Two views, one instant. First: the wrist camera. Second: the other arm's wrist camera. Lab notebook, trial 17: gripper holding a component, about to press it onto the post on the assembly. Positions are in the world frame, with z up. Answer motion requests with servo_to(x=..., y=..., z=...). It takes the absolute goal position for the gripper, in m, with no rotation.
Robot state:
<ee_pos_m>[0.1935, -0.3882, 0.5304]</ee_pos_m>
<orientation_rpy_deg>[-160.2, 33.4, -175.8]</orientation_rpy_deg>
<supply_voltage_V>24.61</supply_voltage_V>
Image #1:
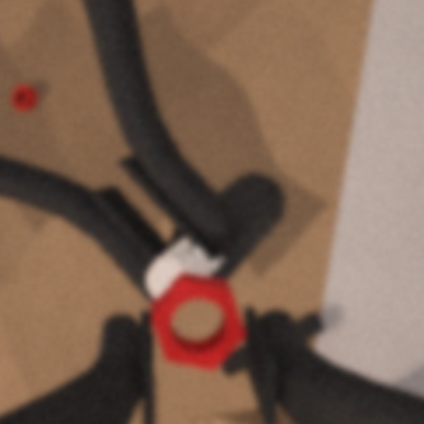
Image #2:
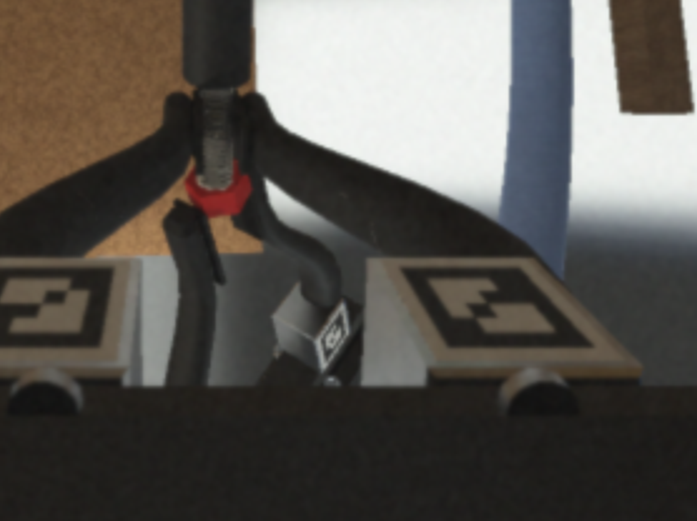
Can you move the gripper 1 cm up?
servo_to(x=0.1935, y=-0.3882, z=0.5404)
